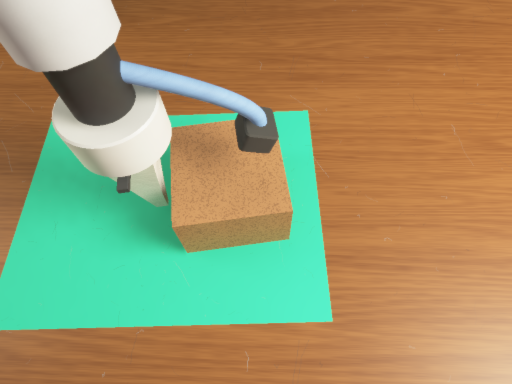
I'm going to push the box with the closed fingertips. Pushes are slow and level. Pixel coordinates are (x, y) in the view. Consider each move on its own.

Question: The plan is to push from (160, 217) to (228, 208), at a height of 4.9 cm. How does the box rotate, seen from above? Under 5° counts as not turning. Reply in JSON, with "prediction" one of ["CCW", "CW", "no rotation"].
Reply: {"prediction": "CCW"}

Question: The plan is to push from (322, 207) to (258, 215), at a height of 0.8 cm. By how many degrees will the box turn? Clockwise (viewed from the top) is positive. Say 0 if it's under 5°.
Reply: 10

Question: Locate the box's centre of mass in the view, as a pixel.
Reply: (230, 184)

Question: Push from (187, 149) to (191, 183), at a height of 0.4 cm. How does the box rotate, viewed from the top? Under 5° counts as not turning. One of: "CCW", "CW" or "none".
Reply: CCW

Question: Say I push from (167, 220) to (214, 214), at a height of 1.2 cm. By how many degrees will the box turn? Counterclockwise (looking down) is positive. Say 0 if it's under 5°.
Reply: 6

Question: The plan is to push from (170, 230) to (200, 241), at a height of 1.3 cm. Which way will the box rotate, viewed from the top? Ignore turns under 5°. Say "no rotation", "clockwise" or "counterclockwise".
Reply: counterclockwise

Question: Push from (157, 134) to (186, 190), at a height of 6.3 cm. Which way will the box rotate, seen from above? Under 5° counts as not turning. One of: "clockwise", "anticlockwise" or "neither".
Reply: anticlockwise
